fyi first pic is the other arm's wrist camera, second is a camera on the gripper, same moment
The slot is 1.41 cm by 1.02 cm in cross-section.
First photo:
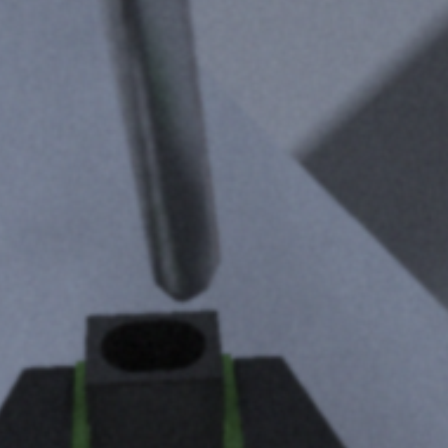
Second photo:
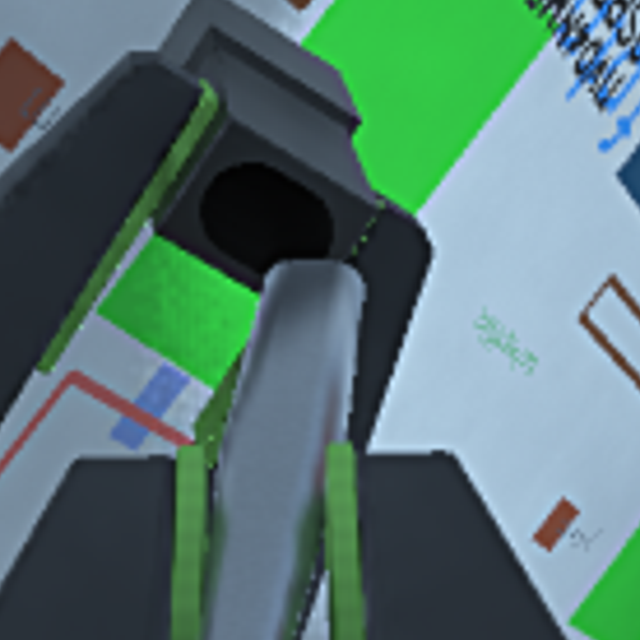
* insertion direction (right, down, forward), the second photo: [-0.17, -0.33, 0.93]
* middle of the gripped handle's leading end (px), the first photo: [190, 288]
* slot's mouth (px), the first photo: [153, 345]
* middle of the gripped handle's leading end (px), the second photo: [316, 276]
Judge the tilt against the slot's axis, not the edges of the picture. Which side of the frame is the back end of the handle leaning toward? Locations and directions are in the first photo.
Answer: Left
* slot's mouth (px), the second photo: [267, 221]
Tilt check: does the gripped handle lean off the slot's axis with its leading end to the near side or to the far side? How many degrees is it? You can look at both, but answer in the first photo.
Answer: far side, 6.0°
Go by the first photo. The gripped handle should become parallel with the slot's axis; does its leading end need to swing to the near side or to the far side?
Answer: near side
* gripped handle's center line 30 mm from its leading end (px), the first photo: [159, 92]
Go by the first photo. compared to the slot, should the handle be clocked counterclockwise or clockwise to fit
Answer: clockwise
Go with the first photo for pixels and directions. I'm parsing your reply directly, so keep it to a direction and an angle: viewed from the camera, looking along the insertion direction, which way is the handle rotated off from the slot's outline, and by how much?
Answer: counterclockwise 33.6°
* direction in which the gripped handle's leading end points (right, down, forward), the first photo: [0.06, 0.68, 0.73]
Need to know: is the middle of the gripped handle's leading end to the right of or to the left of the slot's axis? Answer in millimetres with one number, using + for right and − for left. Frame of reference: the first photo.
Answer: 5
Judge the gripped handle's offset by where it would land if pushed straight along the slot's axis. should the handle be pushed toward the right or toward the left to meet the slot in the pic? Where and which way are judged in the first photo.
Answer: toward the left
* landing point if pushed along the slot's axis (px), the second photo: [308, 248]
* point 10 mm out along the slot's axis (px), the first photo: [151, 287]
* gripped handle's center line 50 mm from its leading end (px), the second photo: [274, 490]
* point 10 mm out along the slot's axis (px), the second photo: [273, 250]
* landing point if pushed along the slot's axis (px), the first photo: [191, 344]
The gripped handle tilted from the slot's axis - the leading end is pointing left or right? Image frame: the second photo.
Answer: right
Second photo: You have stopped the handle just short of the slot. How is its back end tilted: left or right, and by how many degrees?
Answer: Left, 8.5°
